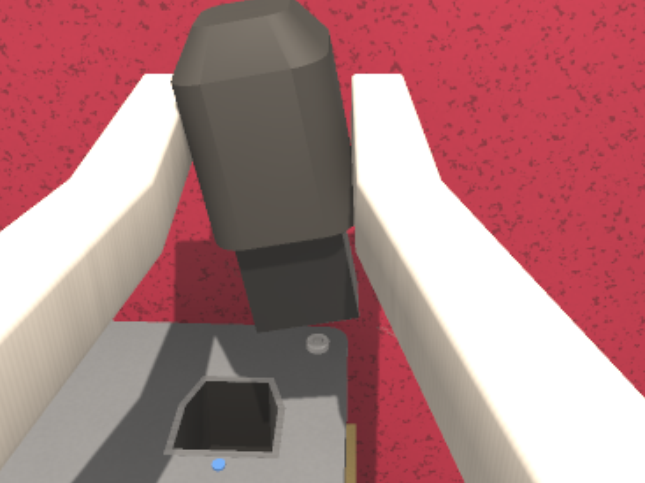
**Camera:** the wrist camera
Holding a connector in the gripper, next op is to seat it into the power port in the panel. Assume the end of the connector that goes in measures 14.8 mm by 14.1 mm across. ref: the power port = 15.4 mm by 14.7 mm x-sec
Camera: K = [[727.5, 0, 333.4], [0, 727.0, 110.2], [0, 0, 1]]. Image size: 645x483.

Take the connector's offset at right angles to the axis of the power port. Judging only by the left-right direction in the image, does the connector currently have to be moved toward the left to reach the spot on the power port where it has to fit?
Yes

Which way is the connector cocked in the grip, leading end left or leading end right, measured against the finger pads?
right

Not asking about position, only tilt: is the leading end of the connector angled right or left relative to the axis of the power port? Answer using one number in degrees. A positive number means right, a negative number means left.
+10

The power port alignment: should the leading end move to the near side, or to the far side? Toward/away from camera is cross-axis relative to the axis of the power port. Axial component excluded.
far side

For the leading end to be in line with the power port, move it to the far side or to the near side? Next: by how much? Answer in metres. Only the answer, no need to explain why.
far side, 0.0016 m
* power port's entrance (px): [230, 414]
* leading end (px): [309, 296]
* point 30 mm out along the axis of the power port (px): [220, 257]
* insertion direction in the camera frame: [0.00, 0.93, 0.37]
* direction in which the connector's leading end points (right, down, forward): [0.18, 0.91, 0.36]

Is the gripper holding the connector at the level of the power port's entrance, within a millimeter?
no
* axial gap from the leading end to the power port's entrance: 0.0232 m
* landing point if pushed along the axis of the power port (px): [311, 415]
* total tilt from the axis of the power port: 11 degrees
